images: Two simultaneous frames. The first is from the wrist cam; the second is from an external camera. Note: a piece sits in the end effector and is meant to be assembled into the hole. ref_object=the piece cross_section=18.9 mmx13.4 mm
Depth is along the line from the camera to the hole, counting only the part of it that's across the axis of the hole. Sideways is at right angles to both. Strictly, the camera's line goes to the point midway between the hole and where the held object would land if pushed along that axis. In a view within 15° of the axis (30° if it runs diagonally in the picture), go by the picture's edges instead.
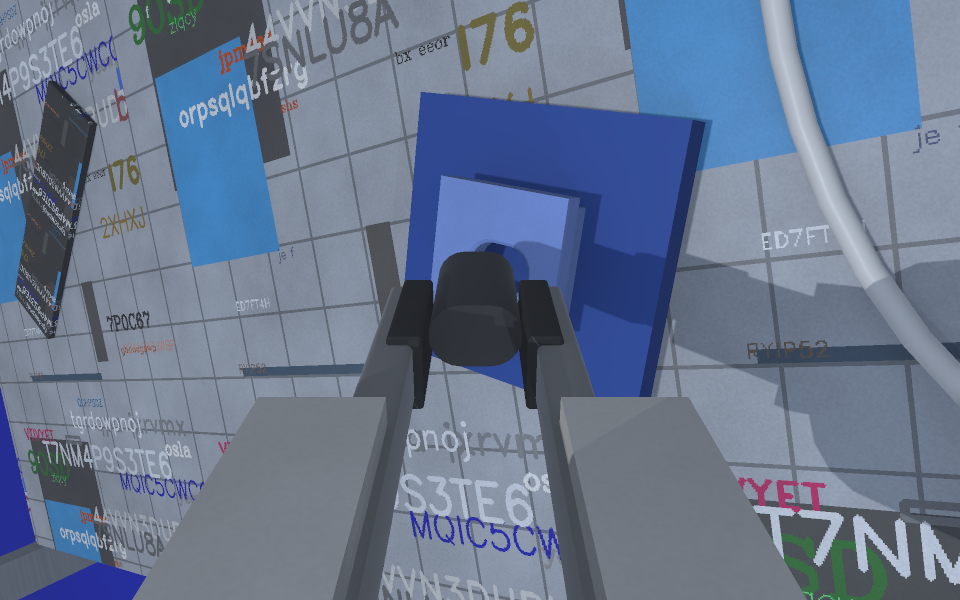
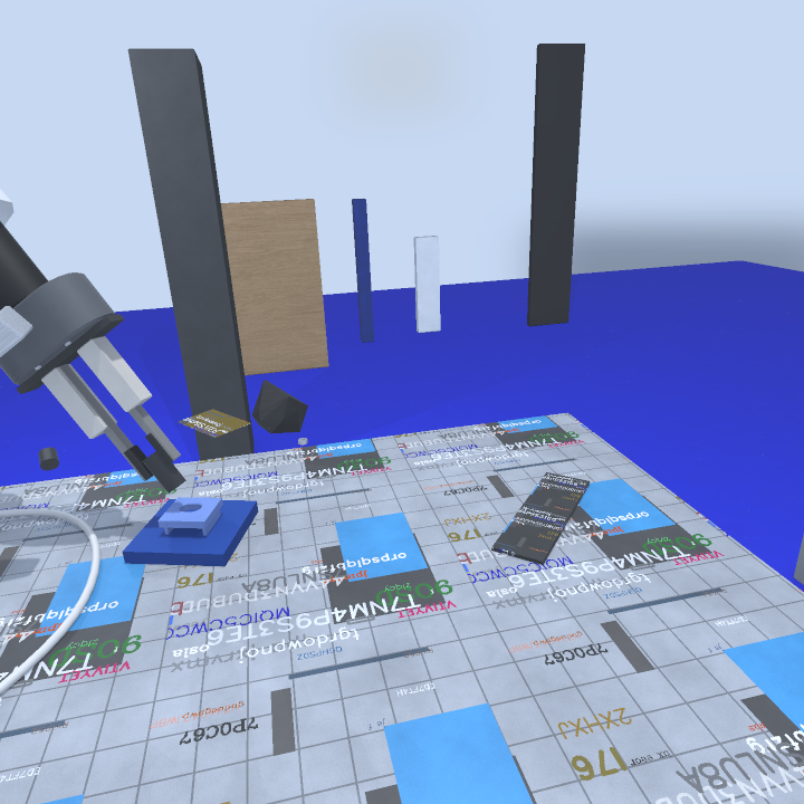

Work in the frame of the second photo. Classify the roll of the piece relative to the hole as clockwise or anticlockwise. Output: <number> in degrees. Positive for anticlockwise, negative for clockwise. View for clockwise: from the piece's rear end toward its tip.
5
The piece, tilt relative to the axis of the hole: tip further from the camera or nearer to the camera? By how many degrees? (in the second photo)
Nearer, 24 degrees
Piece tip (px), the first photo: [476, 277]
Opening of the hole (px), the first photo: [497, 269]
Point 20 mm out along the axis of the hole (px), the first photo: [455, 278]
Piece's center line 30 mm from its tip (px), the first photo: [475, 325]
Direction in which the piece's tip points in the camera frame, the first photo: [0.00, -0.36, 0.93]
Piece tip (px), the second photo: [177, 486]
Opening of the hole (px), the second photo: [190, 507]
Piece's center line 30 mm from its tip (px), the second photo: [155, 459]
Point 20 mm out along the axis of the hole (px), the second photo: [186, 487]
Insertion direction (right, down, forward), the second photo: [0.04, 0.93, 0.36]
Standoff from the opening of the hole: 21.5 mm
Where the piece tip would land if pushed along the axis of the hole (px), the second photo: [181, 508]
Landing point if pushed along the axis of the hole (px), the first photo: [519, 266]
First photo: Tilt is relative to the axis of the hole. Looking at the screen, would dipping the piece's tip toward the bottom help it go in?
Yes
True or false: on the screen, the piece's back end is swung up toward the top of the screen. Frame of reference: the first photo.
False
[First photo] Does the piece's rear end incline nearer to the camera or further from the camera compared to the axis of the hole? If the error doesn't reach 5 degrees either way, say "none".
Nearer
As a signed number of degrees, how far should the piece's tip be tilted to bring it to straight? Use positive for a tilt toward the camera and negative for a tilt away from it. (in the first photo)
+30°
